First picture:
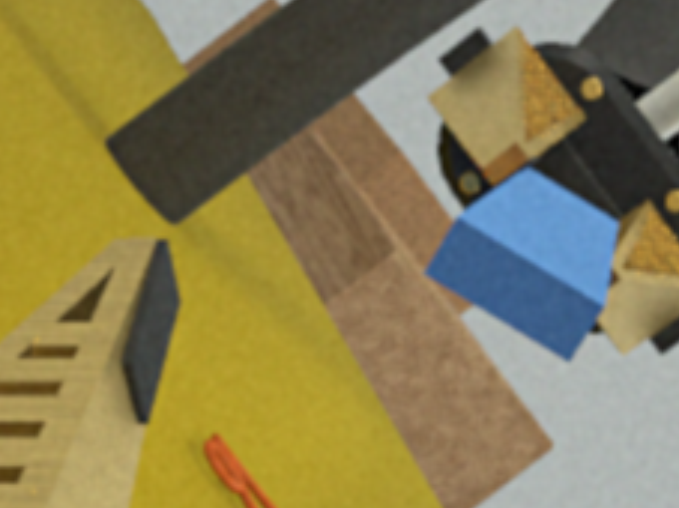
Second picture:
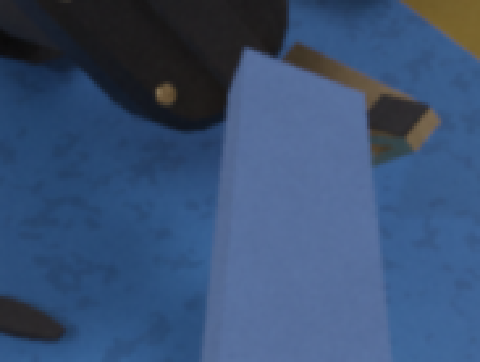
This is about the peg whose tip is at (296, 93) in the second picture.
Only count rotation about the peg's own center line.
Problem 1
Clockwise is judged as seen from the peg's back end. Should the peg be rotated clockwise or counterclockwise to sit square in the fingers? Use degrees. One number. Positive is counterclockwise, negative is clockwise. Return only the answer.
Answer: 21.5
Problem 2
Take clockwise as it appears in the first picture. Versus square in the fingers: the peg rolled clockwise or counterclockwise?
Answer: counterclockwise
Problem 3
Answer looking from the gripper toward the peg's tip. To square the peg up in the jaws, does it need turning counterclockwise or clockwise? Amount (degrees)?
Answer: counterclockwise, 21.5°
